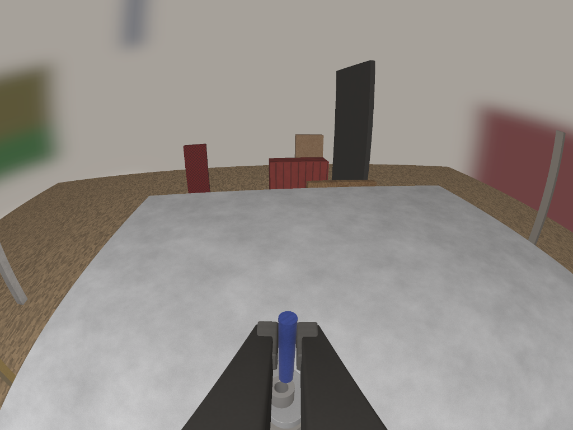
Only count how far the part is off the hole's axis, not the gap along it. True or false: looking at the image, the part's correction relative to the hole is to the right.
False

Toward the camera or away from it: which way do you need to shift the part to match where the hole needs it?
Away

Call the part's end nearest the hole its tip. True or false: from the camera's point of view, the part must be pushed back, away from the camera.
True

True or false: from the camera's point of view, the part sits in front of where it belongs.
True
